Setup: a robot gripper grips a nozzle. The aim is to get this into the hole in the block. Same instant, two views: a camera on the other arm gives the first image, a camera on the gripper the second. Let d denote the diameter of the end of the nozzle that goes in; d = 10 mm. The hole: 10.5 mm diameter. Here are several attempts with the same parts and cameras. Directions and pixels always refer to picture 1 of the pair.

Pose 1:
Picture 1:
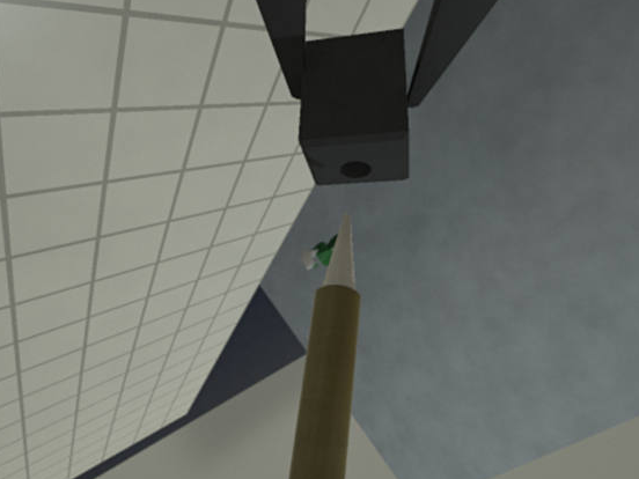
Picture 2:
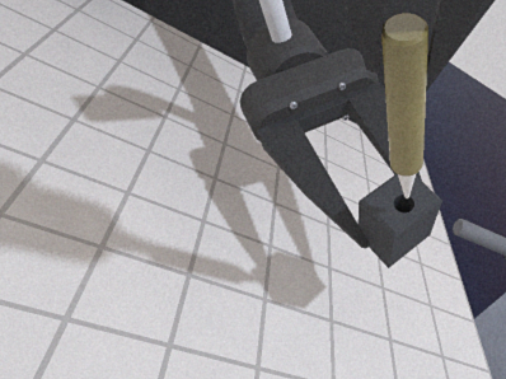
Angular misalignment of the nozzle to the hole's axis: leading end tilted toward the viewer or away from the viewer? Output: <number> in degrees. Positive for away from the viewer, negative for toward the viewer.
4

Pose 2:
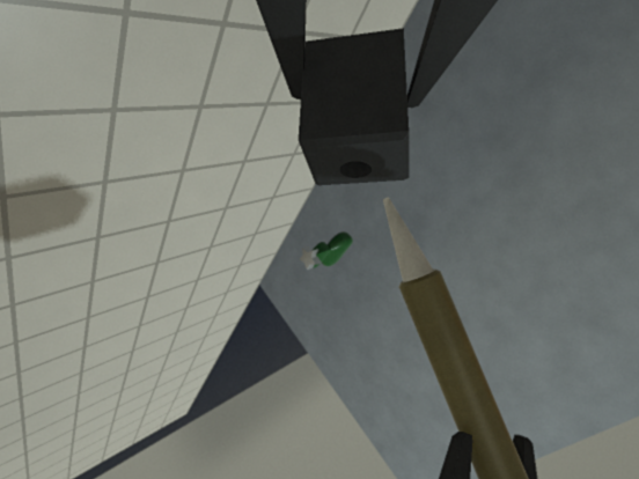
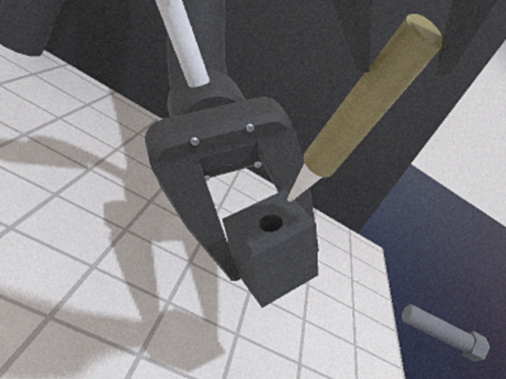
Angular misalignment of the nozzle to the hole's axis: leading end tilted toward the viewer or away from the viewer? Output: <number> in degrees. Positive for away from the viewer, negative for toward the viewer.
-21

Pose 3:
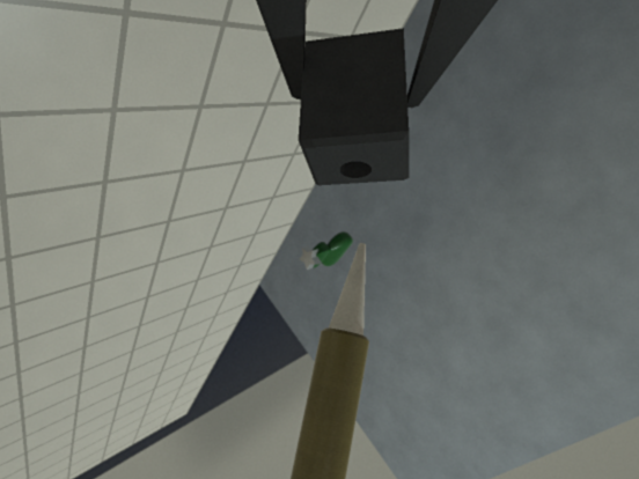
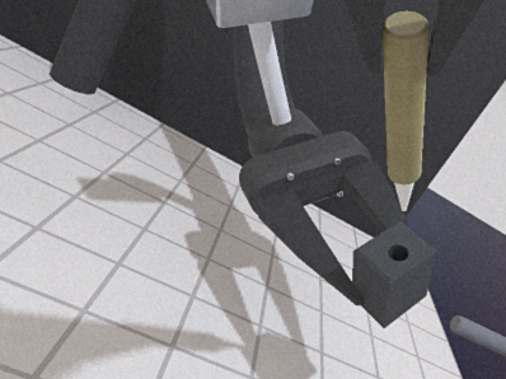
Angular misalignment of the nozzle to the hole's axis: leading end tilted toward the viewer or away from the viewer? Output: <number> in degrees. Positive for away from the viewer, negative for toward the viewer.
-4

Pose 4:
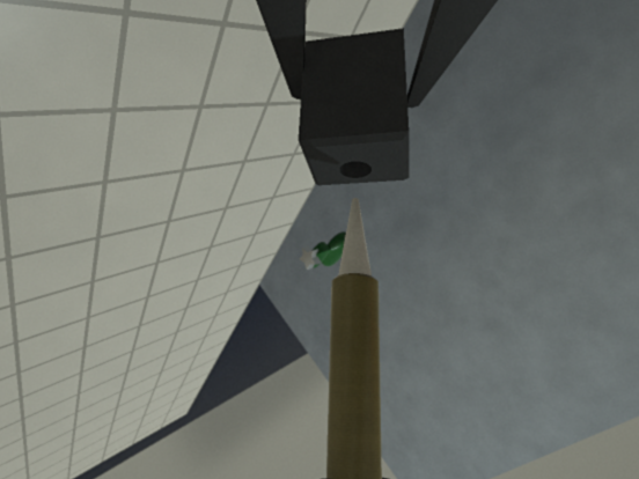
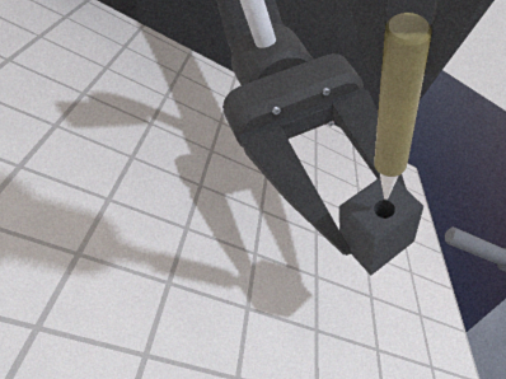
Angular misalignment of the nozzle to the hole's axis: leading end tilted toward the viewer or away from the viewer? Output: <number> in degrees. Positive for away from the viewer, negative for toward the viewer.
0

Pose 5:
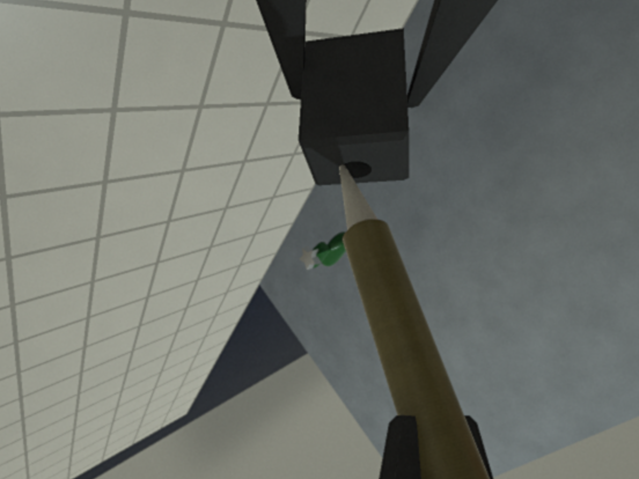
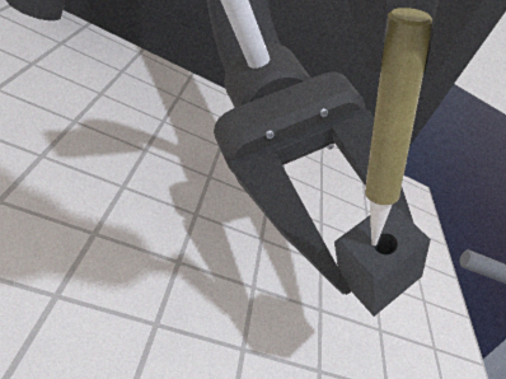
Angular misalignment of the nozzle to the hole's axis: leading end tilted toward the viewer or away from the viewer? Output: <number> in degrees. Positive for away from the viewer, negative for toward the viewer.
12
